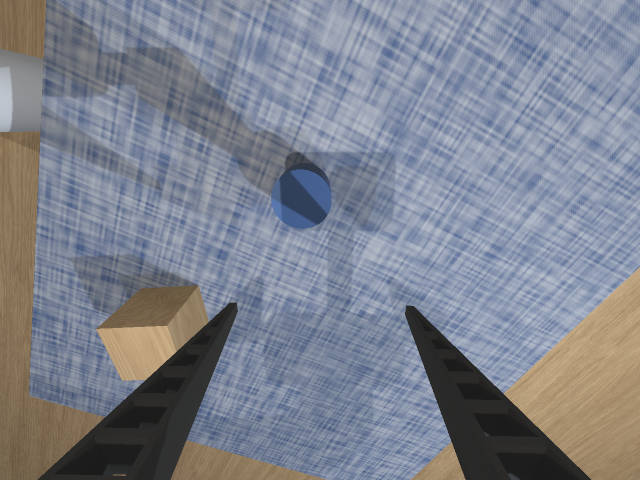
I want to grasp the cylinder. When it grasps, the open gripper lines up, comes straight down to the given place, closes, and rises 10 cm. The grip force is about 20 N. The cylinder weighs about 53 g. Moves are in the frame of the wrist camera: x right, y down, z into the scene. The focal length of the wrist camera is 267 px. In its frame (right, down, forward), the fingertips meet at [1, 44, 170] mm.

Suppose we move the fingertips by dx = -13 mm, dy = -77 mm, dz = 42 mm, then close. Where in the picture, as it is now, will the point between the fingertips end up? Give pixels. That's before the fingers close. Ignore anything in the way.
[304, 197]

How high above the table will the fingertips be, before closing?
23 mm

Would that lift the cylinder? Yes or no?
Yes
